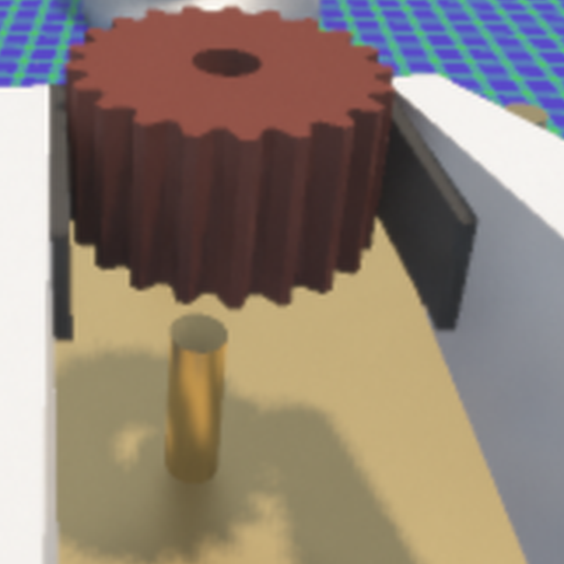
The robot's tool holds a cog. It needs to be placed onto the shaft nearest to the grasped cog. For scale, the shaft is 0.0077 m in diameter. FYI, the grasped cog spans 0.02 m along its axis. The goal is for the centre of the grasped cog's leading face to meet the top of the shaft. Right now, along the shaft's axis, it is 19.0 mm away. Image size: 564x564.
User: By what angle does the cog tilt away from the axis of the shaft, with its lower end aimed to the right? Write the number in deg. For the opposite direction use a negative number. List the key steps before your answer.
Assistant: Lower end at (216, 212)
20 mm back along its center line: (226, 65)
If it were straight, that would be at (225, 66)
The difference has a component of 0.9 px to the right
At about 8.84 px/mm, that's 0.9 / 8.84 = 0.1 mm
Its upper end leans asin(0.1 / 20) = 0° that way
Answer: 0
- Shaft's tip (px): (198, 332)
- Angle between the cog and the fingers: 92 degrees
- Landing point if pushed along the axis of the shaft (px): (208, 332)
